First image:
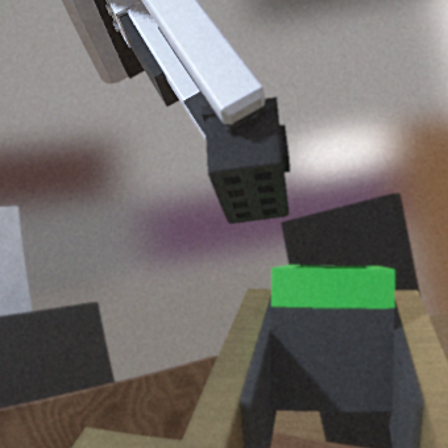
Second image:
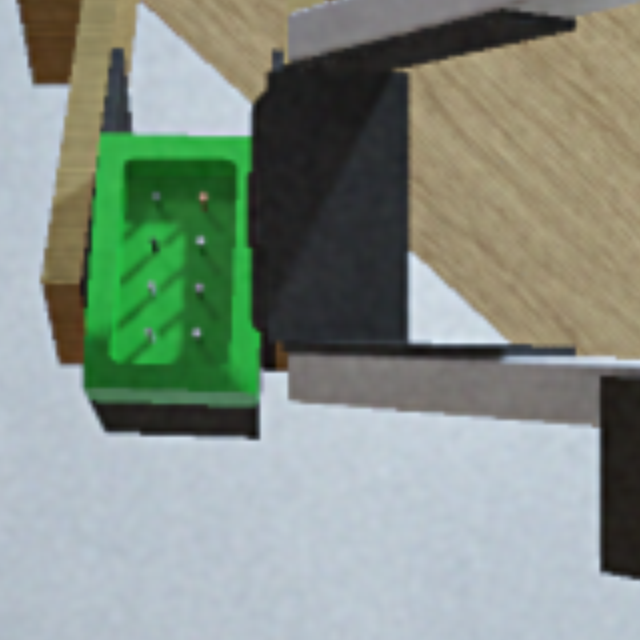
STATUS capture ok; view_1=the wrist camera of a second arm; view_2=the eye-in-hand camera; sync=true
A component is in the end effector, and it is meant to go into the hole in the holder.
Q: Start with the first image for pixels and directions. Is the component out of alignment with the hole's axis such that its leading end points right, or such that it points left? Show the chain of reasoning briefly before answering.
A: Leading end at (252, 197)
10 mm back along its center line: (248, 155)
If it were straight, that would be at (254, 149)
The difference has a component of 7.2 px left
At about 4.67 px/mm, that's 7.2 / 4.67 = 1.5 mm
Its tail end leans asin(1.5 / 10) = 9° that way, so its leading end points right
Final answer: Right

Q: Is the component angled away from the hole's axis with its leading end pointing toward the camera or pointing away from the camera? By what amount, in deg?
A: Toward, 18 degrees
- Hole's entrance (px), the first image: (333, 267)
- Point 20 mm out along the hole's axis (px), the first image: (334, 170)
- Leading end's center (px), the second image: (313, 216)
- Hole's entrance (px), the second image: (175, 259)
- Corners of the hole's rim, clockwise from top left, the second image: (123, 157), (238, 159), (229, 366), (109, 362)
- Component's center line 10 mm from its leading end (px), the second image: (330, 209)
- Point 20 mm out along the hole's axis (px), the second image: (162, 199)
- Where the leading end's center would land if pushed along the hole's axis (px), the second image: (311, 256)
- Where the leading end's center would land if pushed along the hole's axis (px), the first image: (250, 265)
